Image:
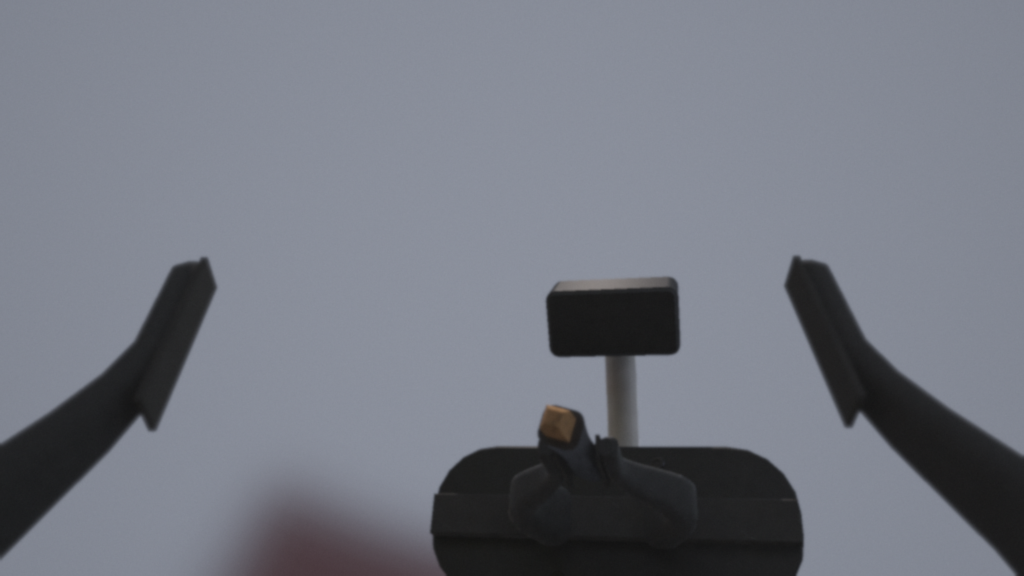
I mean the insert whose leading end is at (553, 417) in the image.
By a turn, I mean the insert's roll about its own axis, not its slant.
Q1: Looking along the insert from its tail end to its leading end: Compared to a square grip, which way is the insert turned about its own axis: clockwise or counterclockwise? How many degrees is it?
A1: counterclockwise, 16°

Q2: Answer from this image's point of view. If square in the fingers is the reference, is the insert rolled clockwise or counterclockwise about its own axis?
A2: clockwise

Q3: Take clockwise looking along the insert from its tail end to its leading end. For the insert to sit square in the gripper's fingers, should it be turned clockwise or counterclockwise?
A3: clockwise

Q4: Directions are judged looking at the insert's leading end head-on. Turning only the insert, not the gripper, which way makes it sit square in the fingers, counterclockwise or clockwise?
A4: counterclockwise
